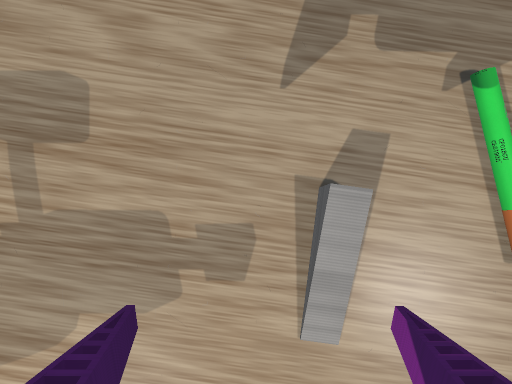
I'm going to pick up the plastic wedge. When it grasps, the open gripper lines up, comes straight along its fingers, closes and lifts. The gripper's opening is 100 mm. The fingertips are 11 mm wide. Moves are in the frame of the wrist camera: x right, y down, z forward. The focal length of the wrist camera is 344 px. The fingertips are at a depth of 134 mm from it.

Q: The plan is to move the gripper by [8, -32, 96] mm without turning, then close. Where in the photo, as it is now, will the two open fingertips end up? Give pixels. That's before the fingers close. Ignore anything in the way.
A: [198, 216] and [348, 217]

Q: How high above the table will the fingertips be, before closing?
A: 17 mm

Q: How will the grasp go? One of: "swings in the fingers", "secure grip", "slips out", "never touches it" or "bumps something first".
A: bumps something first
